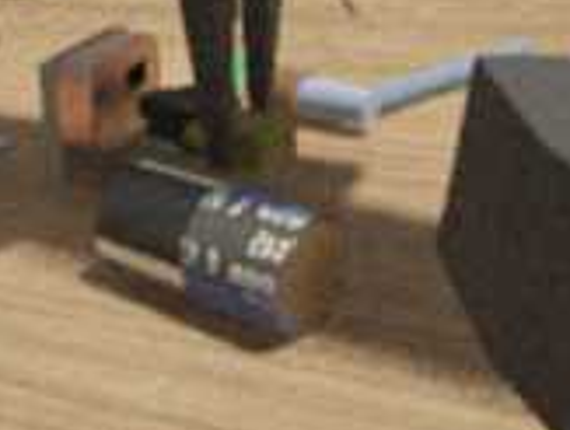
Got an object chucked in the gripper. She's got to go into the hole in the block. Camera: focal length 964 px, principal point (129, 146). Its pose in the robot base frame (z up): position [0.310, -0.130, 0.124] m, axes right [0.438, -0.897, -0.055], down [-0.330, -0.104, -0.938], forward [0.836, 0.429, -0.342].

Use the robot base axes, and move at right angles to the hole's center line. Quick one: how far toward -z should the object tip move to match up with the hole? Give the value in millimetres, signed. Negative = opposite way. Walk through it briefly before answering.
Move toward the bottom of the picture ≈ -7.2 mm, along [-0.31, 0.00, -0.95]
Move further from the camera ≈ -2.3 mm, along [0.95, 0.00, -0.31]
z: -7.2 × -0.95 + -2.3 × -0.31 = 7.6 mm
Answer: -7.6
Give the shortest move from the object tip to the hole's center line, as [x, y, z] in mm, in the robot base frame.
[0.1, 0.0, 7.6]
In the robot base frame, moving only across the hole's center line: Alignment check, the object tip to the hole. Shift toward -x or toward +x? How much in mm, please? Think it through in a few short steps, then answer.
Move toward the bottom of the picture ≈ -7.2 mm, along [-0.31, 0.00, -0.95]
Move further from the camera ≈ -2.3 mm, along [0.95, 0.00, -0.31]
x: -7.2 × -0.31 + -2.3 × 0.95 = 0.0 mm
Answer: 0.0 mm
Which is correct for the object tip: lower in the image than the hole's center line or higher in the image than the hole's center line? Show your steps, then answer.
Tip at (153, 100), hole at (137, 75)
Gap along the axis ≈ 5.2 mm
Pushed straight in, it lands at (138, 99)
Its miss has a component of 23.9 px toward the bottom of the picture
Scale that way ≈ 3.3 px/mm
Offset = 23.9 / 3.3 = 7.2 mm
Answer: Lower
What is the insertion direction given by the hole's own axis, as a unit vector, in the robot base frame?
[0.00, 1.00, 0.00]
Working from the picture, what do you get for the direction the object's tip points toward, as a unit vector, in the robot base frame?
[0.41, 0.91, 0.07]
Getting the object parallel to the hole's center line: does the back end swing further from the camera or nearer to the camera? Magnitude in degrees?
Further, 22°
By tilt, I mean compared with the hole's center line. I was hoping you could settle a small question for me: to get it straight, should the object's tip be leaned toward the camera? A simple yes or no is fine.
Yes
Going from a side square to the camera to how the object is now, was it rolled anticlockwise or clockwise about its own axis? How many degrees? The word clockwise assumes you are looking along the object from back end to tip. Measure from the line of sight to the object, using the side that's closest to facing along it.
Unclear from this view: probably between 0° and 36° anticlockwise. I'd look again from closer, or from another side.
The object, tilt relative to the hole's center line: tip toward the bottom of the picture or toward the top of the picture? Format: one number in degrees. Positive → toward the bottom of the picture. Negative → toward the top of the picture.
-11
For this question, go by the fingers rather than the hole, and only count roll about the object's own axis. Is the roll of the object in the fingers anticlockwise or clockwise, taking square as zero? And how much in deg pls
Unclear from this view: somewhere between 8° clockwise and 29° anticlockwise. I'd look again from closer, or from another side.
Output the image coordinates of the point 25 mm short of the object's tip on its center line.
(211, 124)
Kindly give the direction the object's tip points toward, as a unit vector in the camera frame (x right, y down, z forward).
[-0.64, -0.30, 0.71]
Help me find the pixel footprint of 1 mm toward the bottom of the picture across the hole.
3.3
